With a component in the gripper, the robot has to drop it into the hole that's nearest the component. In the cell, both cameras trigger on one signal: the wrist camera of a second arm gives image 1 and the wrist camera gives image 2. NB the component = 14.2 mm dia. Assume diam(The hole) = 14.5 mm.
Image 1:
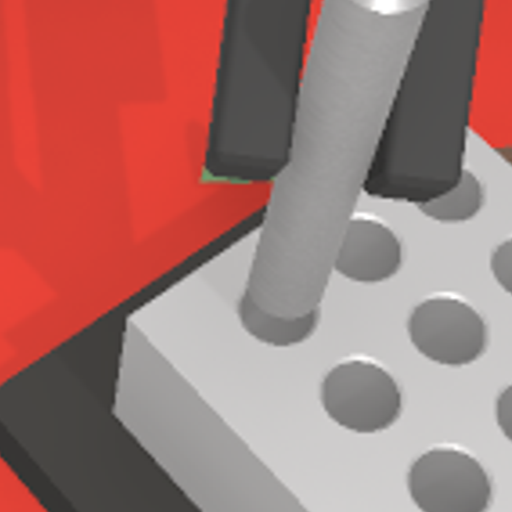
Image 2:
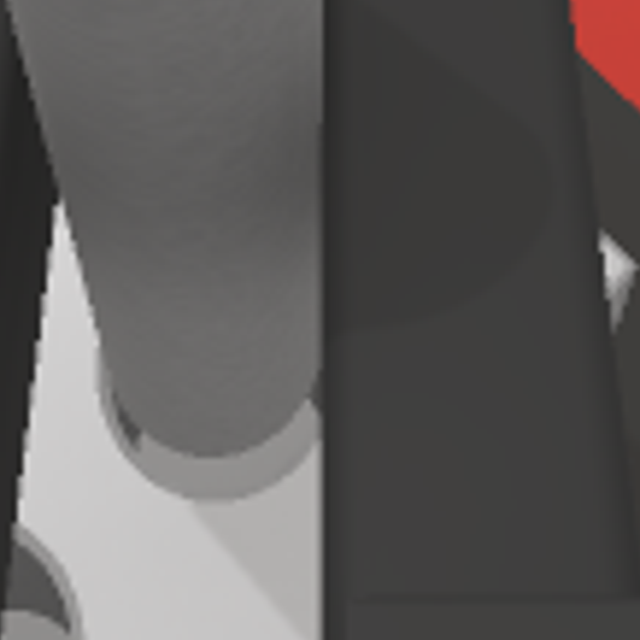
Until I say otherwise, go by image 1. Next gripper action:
It's lined up and straight, so push it straight in.
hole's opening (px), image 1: [278, 308]
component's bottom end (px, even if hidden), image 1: [283, 291]
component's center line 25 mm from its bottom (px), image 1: [307, 215]
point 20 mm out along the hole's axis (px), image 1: [296, 251]
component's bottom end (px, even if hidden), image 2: [214, 338]
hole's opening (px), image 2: [218, 361]
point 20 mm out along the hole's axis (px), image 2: [207, 279]
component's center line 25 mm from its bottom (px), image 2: [199, 226]
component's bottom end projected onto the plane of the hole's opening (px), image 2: [218, 362]
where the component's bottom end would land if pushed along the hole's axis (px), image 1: [278, 308]
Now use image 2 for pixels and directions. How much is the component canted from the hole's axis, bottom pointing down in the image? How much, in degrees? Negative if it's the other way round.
0
